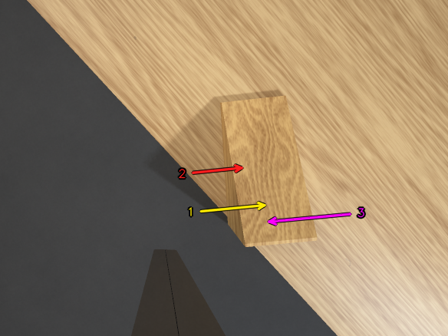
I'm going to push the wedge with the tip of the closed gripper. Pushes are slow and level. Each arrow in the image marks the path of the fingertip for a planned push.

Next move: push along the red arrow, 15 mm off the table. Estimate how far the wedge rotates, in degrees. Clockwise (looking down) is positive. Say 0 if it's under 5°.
11

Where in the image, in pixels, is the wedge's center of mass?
(262, 183)

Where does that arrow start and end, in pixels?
From (192, 172) to (241, 167)
